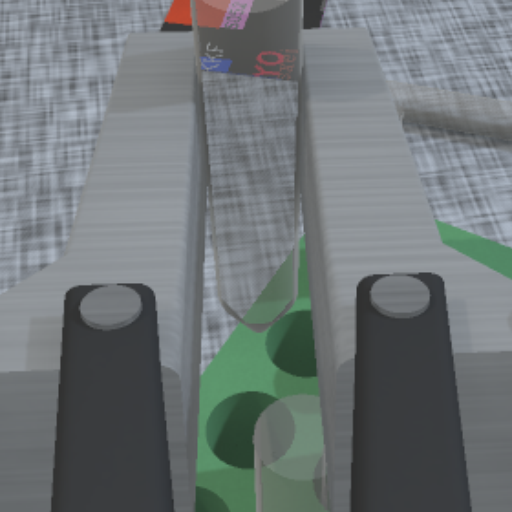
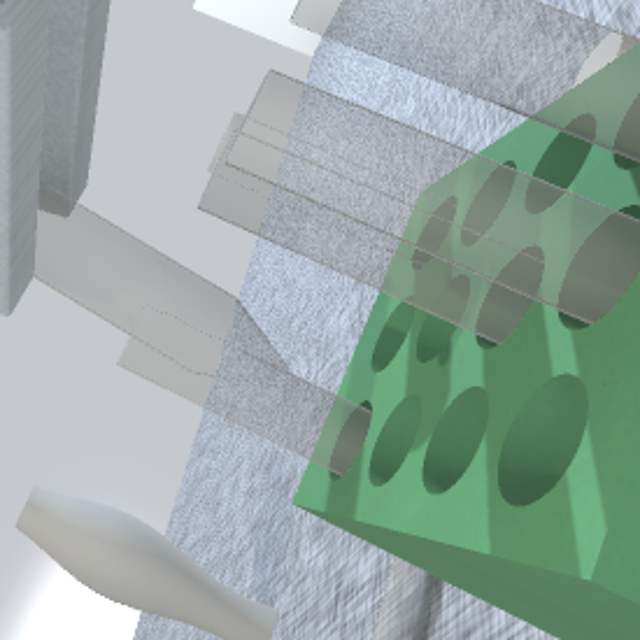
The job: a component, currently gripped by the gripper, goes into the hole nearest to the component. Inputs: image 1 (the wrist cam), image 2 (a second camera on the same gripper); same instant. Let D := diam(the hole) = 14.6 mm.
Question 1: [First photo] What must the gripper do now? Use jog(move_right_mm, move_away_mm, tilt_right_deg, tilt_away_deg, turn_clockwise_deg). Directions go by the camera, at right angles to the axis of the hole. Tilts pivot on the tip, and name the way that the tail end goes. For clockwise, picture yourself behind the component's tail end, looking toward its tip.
jog(-1.9, -5.4, 0, 9, 0)
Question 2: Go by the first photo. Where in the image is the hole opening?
(250, 429)
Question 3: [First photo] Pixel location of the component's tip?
(259, 324)
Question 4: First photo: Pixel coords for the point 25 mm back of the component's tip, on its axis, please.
(255, 232)
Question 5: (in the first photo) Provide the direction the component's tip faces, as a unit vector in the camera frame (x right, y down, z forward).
[-0.02, 0.62, 0.78]
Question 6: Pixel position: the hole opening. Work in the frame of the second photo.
(454, 439)
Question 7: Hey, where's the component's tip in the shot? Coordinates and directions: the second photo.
(282, 376)
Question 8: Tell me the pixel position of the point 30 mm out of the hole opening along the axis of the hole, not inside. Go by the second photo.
(225, 331)
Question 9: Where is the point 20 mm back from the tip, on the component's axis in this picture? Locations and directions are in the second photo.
(152, 298)
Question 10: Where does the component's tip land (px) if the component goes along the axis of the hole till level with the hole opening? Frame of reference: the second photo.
(432, 448)
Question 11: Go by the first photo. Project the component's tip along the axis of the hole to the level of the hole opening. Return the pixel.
(261, 400)
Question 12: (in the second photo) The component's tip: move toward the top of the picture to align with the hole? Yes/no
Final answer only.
Yes
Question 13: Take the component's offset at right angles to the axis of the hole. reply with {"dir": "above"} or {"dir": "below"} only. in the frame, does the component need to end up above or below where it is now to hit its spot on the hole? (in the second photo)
{"dir": "above"}
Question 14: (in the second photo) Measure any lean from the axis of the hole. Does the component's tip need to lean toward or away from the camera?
It needs to lean toward the camera.
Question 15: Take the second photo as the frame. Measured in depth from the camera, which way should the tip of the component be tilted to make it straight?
Toward the camera
